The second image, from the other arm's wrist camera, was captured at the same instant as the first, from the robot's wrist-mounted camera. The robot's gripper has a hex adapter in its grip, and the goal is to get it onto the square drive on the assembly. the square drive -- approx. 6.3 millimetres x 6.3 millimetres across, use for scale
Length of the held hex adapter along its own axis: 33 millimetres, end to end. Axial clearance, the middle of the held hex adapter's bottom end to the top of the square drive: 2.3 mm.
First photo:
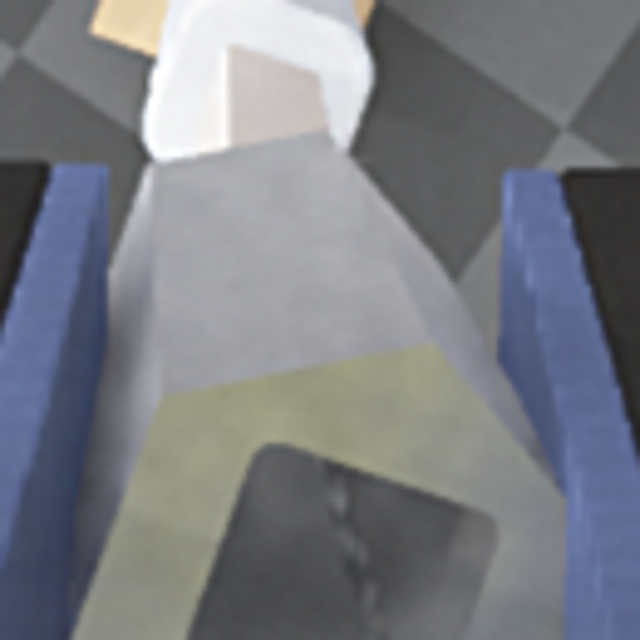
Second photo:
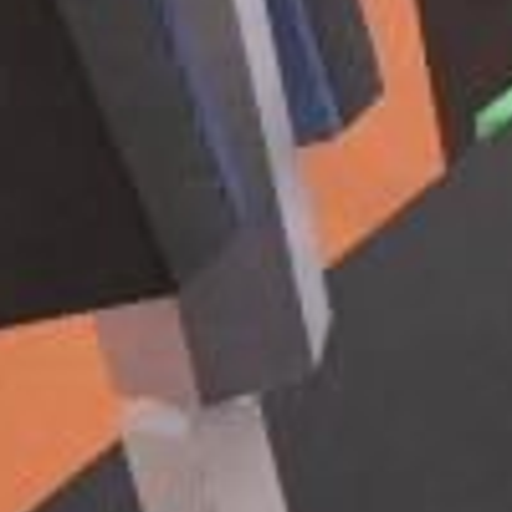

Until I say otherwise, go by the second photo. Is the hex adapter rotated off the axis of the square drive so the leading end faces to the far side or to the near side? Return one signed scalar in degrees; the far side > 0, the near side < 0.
3

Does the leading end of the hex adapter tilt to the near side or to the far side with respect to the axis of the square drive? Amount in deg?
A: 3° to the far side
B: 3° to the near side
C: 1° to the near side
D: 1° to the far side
A

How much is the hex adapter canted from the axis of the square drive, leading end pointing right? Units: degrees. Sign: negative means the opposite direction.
0

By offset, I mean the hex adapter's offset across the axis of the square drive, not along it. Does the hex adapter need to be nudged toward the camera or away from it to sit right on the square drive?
Away from it

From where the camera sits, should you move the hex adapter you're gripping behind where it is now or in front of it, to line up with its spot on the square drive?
Behind
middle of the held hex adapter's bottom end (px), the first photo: [264, 296]
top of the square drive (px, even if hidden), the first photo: [264, 362]
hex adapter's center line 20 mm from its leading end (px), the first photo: [300, 446]
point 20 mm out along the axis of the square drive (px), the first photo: [269, 546]
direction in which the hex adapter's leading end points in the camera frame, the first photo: [-0.09, -0.01, 1.00]
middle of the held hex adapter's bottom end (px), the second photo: [224, 357]
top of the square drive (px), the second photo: [183, 395]
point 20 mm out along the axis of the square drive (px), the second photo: [92, 68]
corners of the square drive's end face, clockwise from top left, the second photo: [123, 408], [180, 372], [243, 381], [186, 419]
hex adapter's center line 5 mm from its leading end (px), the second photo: [205, 281]
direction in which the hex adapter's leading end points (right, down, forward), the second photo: [0.14, 0.80, 0.59]
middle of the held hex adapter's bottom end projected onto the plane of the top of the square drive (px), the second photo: [233, 392]
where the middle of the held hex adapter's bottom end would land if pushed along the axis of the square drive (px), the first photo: [263, 281]
